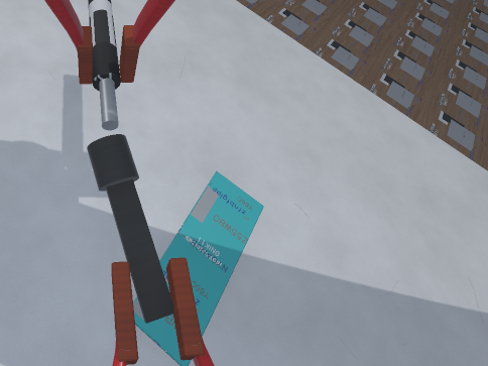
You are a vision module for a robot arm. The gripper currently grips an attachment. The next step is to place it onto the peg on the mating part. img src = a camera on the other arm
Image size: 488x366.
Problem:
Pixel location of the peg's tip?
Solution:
[110, 125]
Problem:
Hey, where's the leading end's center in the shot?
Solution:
[106, 142]
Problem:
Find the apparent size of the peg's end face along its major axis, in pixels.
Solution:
17 px
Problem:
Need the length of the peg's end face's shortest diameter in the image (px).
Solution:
10 px
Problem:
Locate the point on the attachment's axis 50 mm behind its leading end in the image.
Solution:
[140, 251]
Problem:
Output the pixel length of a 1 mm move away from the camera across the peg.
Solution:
1.2
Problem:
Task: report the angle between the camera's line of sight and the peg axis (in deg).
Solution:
54°
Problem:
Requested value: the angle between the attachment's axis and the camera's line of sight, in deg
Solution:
74°
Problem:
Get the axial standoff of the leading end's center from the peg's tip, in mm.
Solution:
10.8 mm
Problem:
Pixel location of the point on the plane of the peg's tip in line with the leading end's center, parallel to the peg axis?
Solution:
[104, 123]
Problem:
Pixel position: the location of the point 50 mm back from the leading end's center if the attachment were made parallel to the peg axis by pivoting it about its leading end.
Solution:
[114, 250]
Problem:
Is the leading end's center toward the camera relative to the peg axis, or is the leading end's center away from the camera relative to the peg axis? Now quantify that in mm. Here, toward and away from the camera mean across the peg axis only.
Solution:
Toward, 1.9 mm
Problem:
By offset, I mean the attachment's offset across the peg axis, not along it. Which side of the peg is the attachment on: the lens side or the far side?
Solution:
the lens side
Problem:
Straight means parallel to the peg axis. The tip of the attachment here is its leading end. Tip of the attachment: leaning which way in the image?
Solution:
Left
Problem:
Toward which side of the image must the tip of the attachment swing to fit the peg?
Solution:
Right
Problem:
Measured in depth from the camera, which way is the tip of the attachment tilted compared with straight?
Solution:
Toward the camera
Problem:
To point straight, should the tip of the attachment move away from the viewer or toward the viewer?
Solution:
away
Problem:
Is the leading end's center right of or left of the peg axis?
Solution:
Left
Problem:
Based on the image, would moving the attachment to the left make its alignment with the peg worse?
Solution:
Yes
